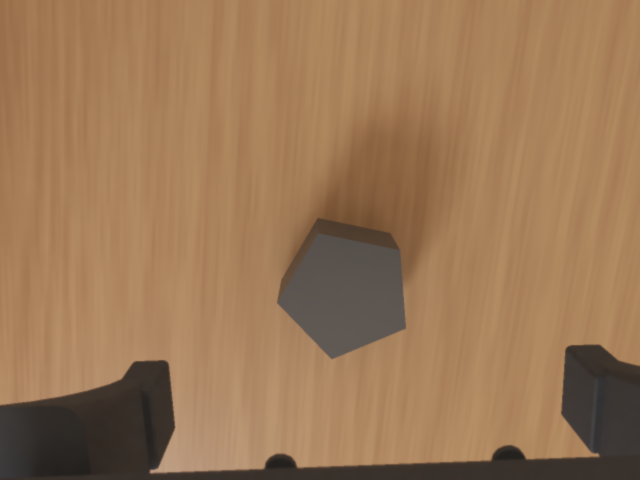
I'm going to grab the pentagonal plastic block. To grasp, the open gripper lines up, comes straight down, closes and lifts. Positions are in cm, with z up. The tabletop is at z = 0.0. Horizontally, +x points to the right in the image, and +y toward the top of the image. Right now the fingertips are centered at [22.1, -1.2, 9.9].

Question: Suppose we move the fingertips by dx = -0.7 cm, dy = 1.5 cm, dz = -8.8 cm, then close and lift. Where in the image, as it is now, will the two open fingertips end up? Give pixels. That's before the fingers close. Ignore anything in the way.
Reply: [206, 243] and [451, 234]

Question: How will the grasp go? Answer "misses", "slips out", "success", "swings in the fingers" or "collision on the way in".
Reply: success
